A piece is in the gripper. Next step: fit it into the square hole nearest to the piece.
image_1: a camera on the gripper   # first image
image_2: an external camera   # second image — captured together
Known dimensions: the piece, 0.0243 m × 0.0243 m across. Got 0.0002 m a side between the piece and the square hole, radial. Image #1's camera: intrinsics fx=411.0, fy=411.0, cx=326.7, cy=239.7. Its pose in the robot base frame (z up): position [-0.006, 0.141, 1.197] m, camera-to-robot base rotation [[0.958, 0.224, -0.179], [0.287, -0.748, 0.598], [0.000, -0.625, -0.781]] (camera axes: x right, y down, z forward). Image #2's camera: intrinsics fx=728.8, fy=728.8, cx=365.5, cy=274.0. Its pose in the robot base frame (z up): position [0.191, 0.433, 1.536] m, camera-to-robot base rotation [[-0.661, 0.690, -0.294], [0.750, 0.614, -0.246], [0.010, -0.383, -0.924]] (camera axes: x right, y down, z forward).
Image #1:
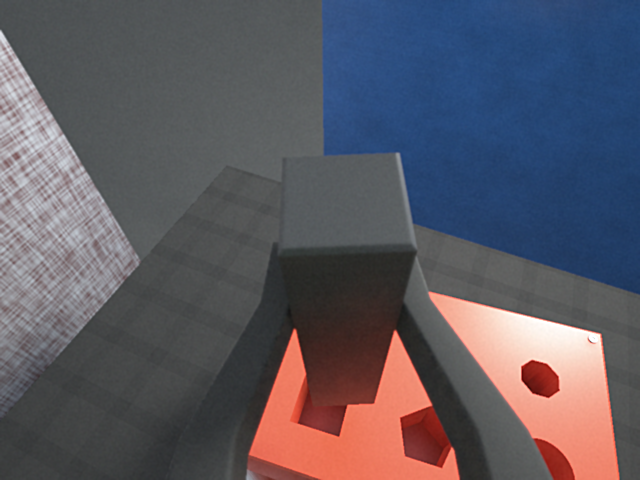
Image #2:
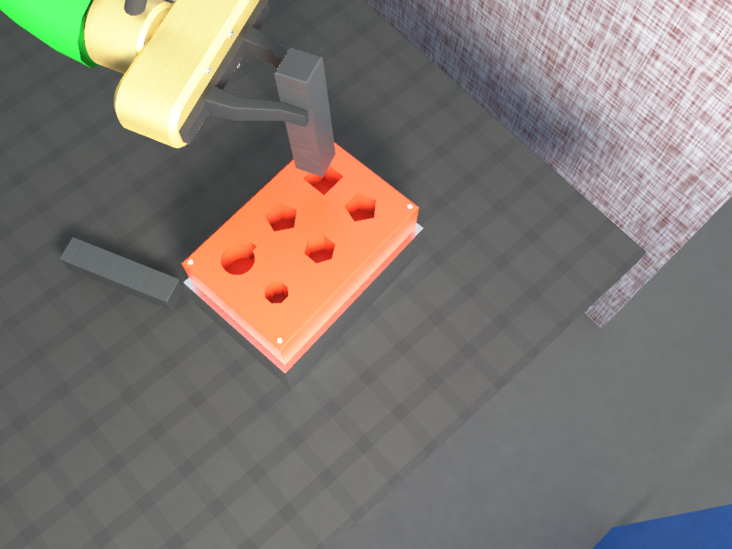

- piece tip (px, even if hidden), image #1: (342, 375)
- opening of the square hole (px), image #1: (321, 403)
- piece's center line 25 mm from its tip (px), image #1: (342, 354)
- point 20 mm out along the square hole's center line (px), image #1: (321, 389)
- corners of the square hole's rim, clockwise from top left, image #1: (305, 372), (352, 386), (339, 437), (289, 421)
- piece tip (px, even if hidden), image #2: (315, 161)
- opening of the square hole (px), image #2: (323, 177)
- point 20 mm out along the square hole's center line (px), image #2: (322, 165)
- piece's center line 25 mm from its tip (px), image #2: (312, 143)
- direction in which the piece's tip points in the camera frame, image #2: [0.04, 0.43, 0.90]
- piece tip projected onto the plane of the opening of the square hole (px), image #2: (318, 185)
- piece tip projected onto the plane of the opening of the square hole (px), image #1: (339, 404)
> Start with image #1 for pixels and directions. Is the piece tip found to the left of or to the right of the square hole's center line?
right
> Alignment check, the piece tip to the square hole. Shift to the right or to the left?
left
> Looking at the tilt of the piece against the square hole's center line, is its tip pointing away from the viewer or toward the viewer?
away
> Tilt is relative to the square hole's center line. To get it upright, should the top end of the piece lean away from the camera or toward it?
away
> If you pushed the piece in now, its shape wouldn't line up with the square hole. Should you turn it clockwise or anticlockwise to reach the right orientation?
Turn it clockwise.
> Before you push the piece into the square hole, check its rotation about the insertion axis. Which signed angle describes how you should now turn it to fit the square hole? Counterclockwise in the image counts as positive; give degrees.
-18°
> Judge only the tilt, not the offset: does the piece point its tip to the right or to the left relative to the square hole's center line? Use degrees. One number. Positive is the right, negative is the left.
+1
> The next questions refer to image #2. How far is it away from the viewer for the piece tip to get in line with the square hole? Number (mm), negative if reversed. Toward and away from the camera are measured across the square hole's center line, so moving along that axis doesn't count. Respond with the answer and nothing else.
+7.4
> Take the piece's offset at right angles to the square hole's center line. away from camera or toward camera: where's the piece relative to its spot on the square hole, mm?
toward camera, 7.4 mm
